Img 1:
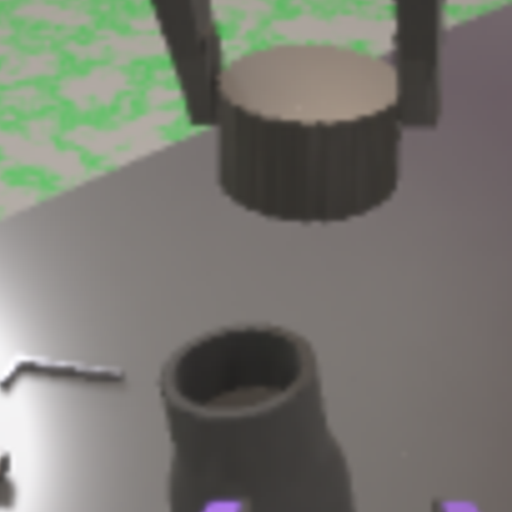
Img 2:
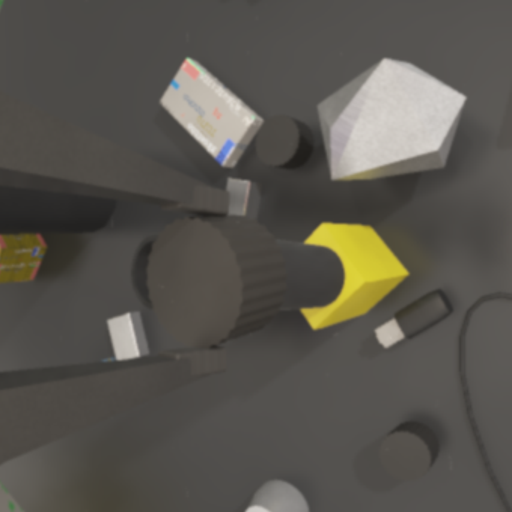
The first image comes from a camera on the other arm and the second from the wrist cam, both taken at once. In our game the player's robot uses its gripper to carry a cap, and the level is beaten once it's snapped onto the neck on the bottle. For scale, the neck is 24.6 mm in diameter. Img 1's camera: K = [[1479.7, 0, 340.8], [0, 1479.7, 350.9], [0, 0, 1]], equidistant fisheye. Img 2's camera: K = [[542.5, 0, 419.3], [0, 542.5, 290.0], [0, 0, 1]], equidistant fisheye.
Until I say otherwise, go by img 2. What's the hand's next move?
Tilt the cap's rear end 8° up in the image and 3° away from the camera, pivoting on its leading end. Shift the cap 0.044 m away from the camera. Then push it straight on.
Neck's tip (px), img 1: (237, 368)
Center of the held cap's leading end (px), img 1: (307, 177)
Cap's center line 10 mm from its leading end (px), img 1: (309, 126)
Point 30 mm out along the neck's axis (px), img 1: (207, 200)
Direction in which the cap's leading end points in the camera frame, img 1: [-0.04, 0.81, 0.58]
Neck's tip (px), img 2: (153, 271)
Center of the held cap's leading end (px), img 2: (237, 274)
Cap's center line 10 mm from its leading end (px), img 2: (213, 279)
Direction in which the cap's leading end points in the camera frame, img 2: [0.32, -0.14, 0.94]
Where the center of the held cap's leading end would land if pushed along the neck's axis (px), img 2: (257, 275)
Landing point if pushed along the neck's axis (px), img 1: (313, 218)
